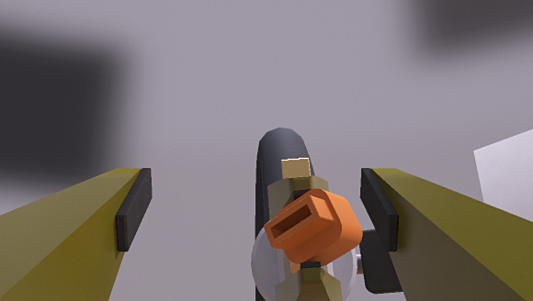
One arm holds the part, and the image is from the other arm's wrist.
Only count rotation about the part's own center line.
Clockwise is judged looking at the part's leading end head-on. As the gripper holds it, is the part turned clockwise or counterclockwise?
Counterclockwise
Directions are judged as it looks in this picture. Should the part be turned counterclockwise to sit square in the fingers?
No
